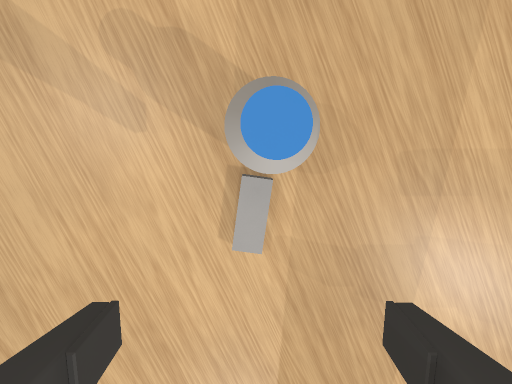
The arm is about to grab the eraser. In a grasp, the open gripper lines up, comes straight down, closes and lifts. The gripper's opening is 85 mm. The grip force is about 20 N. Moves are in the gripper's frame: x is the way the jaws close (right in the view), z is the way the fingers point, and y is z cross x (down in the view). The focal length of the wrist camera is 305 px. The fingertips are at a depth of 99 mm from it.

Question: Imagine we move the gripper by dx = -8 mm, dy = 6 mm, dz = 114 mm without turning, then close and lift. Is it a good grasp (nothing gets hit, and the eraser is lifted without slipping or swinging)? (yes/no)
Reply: yes

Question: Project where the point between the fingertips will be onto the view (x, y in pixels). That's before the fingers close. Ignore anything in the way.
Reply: [241, 233]

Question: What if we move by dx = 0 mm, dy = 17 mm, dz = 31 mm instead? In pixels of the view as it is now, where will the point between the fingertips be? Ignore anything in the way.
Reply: [252, 316]

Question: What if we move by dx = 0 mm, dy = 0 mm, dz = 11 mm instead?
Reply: [252, 304]

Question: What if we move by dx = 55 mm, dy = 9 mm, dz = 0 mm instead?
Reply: [419, 347]
